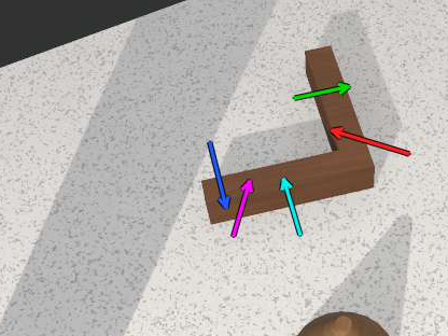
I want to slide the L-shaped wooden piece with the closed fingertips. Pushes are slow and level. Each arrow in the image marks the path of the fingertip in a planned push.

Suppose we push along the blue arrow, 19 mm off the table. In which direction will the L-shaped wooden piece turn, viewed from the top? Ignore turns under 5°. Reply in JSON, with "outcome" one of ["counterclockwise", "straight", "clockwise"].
{"outcome": "counterclockwise"}
